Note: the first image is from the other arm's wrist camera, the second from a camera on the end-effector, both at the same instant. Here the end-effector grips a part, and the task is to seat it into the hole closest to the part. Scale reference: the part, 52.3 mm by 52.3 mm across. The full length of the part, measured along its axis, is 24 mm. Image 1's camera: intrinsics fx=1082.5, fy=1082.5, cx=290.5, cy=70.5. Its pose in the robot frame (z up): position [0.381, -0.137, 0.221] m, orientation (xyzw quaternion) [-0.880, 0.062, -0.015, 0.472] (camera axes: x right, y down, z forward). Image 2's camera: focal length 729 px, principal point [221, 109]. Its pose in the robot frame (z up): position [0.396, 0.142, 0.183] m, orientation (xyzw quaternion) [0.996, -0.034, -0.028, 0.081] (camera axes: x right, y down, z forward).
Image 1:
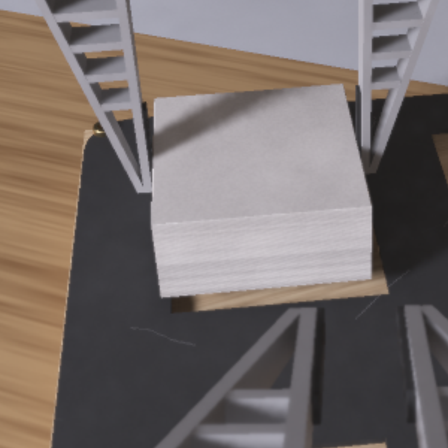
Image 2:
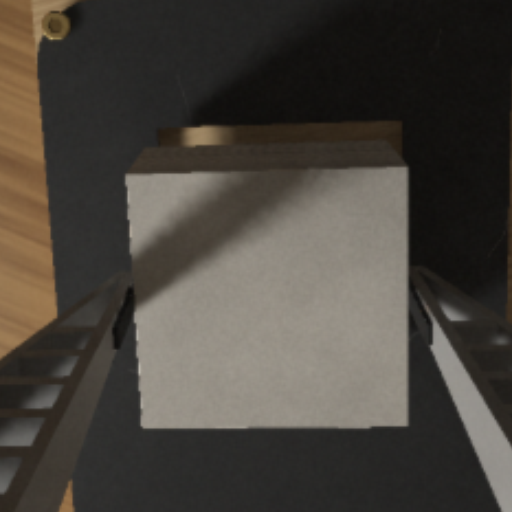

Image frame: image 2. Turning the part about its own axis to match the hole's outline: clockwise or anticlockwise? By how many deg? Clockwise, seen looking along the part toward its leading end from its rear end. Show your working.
Across its leading end, its midline runs from [152, 260] to [386, 255]
Matched to the hole, that would run from [152, 260] to [386, 255]
So it's rolled about 0°
Final answer: 0°

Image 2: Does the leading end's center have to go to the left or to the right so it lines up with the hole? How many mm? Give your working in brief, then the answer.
Leading end at [268, 257], hole at [282, 242]
Gap along the axis ≈ 5.6 mm
Pushed straight in, it lands at [267, 248]
Its miss has a component of 15.1 px to the left
Scale that way ≈ 4.34 px/mm
Offset = 15.1 / 4.34 = 3.5 mm
Final answer: 3.5 mm right

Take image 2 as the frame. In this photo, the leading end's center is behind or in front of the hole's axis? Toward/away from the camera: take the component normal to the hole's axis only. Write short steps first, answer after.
Image 2: leading end at [268, 257], hole at [282, 242]
Image 1: leading end at [259, 218], hole at [272, 229]
Let g be the gap along the axis, d the offset away from image 2's camera, and s the offset to the right in image 2
s ≈ -3.5 mm
In image 2 it looks 3.1 mm out along the axis: 0.34 g + 0.94 d + 0.03 s = 3.1
In image 1 it looks 3.1 mm out along the axis: 0.74 g - 0.67 d + 0.05 s = 3.1
Solving: g = 5.7 mm, d = 1.4 mm
Final answer: Behind

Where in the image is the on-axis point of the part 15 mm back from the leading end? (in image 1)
[256, 175]

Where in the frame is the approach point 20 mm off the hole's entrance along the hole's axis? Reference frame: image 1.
[269, 172]

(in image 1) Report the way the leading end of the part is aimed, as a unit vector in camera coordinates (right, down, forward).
[0.03, 0.83, 0.55]

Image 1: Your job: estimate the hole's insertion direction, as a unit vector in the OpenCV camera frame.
[0.03, 0.83, 0.55]

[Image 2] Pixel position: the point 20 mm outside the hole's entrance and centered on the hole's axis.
[285, 275]

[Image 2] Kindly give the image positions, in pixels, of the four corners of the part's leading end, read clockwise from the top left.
[145, 146], [385, 139], [386, 364], [158, 368]

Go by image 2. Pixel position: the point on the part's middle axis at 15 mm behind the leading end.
[269, 284]

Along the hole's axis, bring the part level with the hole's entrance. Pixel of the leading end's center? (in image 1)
[260, 234]
